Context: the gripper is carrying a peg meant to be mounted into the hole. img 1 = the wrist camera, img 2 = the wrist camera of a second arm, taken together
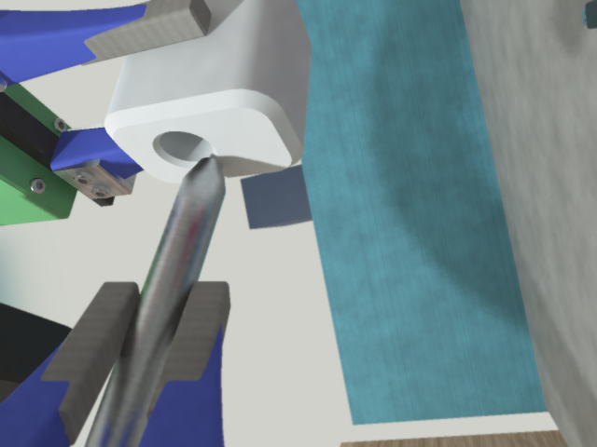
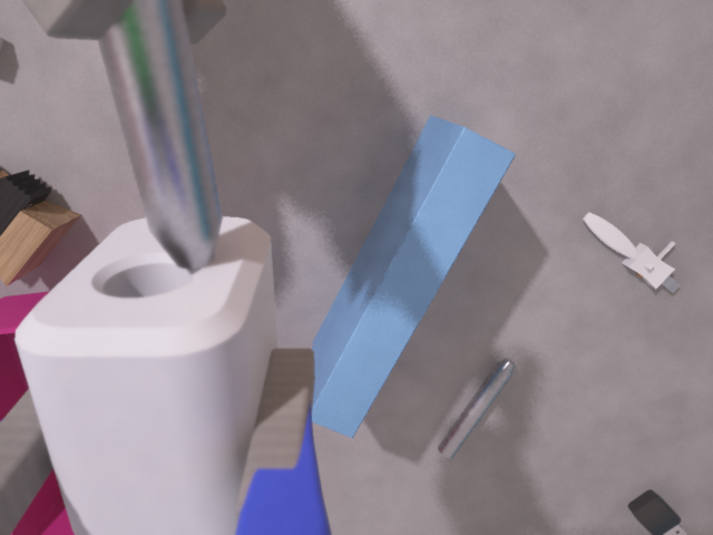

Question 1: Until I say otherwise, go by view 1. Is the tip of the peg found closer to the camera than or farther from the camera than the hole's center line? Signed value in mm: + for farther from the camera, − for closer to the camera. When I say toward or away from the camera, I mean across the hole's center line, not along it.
+2.4

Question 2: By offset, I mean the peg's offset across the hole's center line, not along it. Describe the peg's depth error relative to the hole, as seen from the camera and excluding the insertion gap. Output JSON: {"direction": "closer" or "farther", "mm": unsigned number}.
{"direction": "farther", "mm": 2.4}

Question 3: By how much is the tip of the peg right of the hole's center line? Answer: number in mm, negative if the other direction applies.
+6.2

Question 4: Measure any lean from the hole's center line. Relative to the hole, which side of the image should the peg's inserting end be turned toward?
Left

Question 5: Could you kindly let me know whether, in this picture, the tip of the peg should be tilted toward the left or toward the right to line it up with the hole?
The tip should be tilted toward the left.
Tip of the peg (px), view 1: (211, 164)
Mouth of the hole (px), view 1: (185, 151)
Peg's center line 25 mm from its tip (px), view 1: (177, 265)
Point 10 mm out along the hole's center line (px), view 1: (176, 190)
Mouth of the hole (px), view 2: (147, 273)
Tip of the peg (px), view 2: (194, 258)
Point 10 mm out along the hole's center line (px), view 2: (135, 202)
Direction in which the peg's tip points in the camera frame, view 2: [0.05, 0.85, 0.53]
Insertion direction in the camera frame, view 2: [0.00, 0.90, 0.43]
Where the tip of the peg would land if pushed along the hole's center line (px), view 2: (195, 261)
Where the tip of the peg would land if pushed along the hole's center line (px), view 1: (212, 162)

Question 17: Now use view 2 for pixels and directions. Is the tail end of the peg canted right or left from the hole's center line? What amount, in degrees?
5 degrees left
